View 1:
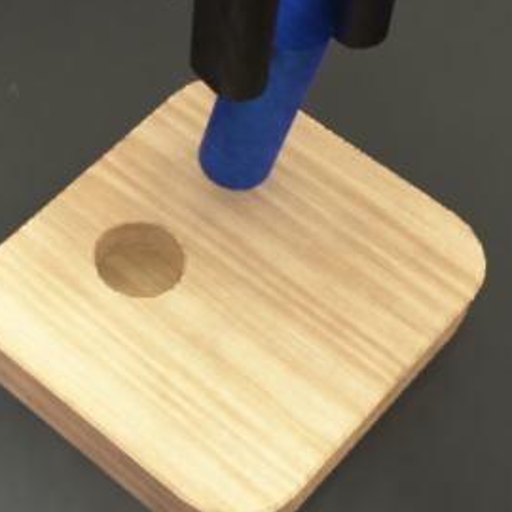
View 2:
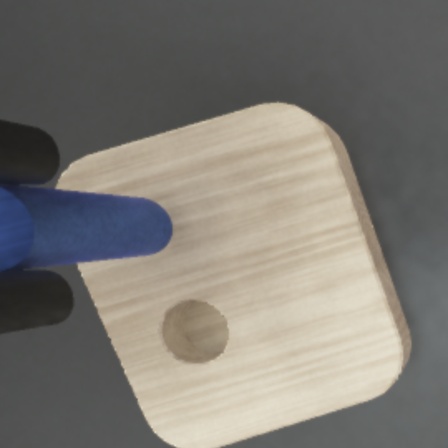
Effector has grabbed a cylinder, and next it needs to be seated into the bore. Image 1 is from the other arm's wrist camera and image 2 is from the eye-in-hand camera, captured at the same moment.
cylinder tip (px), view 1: (235,157)
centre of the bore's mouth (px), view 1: (139,258)
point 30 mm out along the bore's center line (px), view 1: (160,114)
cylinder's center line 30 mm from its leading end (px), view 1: (286,28)
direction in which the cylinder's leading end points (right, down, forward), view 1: [-0.06, 0.42, 0.91]
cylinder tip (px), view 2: (139,226)
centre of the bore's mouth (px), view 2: (194,332)
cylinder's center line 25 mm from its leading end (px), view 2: (32,227)
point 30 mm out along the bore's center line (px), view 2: (56,379)
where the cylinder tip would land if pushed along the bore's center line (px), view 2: (146,226)
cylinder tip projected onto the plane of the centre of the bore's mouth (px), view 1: (233,165)
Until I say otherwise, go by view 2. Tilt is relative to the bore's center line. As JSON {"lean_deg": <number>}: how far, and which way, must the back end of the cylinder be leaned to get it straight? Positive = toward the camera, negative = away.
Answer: {"lean_deg": -7}
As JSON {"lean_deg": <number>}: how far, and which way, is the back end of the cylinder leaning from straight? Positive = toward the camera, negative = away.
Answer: {"lean_deg": 7}
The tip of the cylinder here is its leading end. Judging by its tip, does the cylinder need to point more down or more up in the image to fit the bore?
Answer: down
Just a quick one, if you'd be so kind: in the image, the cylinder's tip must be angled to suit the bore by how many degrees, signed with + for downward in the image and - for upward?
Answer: +2°
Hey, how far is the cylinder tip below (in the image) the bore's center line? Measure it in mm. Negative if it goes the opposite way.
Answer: -20.6
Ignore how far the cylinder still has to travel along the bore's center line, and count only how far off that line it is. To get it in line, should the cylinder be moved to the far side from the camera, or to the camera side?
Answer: To the camera side, 3.6 mm.
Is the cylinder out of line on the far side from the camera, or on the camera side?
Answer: On the far side from the camera, 3.6 mm.
